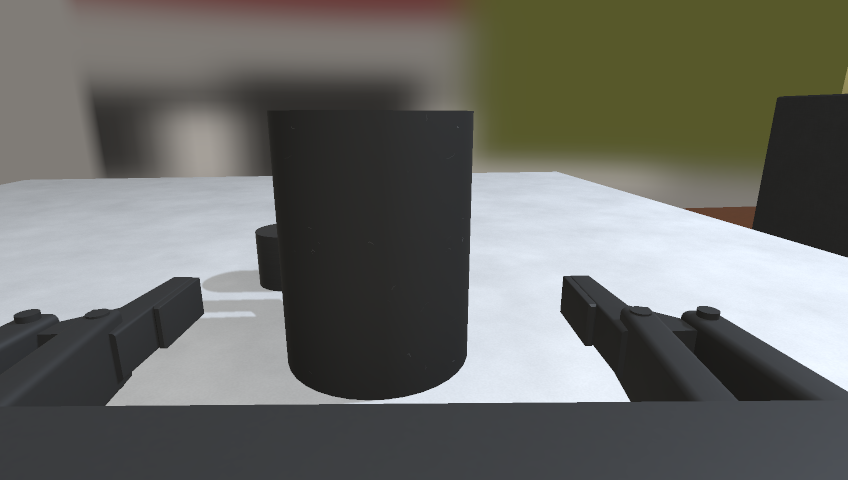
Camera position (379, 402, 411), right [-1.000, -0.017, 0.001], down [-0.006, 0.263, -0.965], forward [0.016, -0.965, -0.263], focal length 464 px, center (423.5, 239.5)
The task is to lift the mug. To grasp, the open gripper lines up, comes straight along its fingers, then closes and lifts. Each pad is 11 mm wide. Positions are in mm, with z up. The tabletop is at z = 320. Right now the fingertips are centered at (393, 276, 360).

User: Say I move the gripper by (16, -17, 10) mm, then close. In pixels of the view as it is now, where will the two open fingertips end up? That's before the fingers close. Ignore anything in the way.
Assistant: (174, 245) and (499, 244)

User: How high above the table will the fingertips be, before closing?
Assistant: 50 mm

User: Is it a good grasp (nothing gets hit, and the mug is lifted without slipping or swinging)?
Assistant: No

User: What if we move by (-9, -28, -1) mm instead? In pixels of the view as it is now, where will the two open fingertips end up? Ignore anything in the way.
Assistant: (265, 266) and (564, 265)

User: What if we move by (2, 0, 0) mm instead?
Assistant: (196, 295) and (554, 293)
